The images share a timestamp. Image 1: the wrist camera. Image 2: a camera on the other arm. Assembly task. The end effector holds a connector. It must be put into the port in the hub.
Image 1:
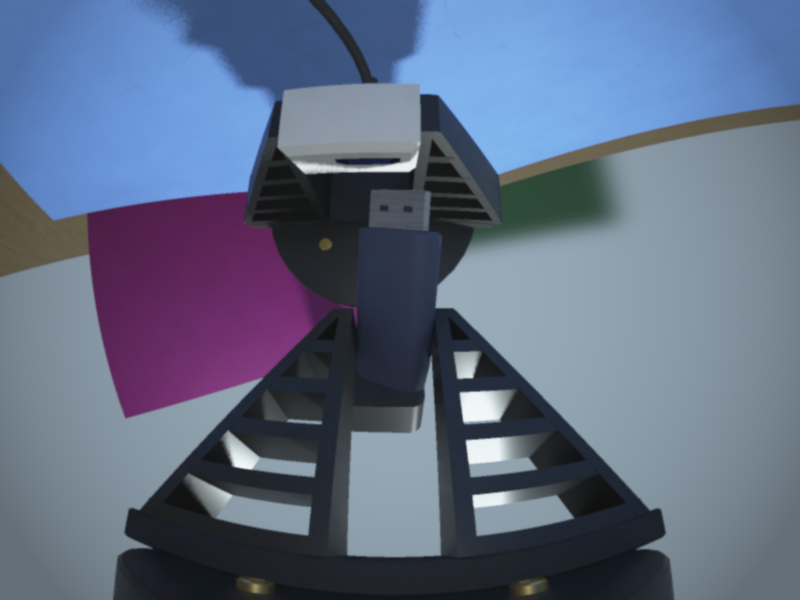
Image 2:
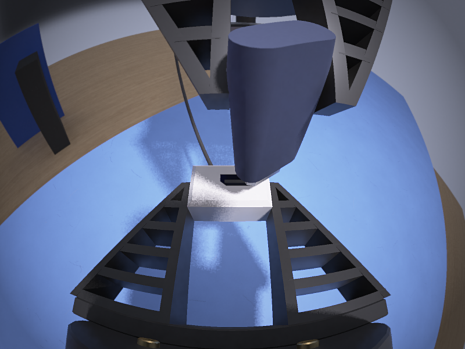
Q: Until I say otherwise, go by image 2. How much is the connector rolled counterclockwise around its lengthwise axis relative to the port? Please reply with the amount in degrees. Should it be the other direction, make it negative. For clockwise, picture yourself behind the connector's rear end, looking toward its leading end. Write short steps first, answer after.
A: Across its leading end, its midline runs from [259, 168] to [267, 179]
Matched to the port, that would run from [263, 168] to [264, 180]
So it's rolled about 30° counterclockwise
So: 30

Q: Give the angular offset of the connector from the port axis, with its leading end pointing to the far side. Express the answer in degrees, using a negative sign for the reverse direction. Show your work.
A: If it were straight, the connector would be seen about 36° from end-on
It's seen about 27° from end-on
Its rear end leans 36 - 27 = 9° to the near side, so its leading end points to the far side
So: 9

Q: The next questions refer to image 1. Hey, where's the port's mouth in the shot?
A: [368, 161]

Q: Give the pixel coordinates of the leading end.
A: [402, 190]

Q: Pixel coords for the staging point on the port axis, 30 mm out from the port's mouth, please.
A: [366, 294]

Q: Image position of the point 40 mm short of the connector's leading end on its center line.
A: [391, 355]

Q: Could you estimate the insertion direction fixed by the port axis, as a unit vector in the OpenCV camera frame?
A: [0.01, -0.99, -0.11]

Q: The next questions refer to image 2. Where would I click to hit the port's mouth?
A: [239, 179]

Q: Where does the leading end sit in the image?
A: [263, 174]

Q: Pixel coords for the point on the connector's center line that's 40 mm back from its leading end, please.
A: [283, 65]

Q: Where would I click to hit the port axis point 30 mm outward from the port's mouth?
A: [243, 112]

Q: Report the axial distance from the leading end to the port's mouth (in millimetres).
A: 6.5 mm

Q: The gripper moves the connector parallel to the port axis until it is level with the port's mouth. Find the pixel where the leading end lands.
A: [261, 184]

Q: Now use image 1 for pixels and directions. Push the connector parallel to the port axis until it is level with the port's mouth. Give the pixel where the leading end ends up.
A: [402, 163]

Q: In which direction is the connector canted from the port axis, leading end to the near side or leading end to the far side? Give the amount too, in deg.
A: near side, 8 degrees

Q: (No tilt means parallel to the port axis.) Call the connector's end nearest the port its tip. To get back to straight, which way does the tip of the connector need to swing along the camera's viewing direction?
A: Away from the camera

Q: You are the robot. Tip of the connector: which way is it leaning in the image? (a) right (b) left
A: a

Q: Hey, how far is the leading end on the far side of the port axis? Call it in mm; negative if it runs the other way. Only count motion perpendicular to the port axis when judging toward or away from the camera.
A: 1.5

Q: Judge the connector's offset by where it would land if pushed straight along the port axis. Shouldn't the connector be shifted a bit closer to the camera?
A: Yes
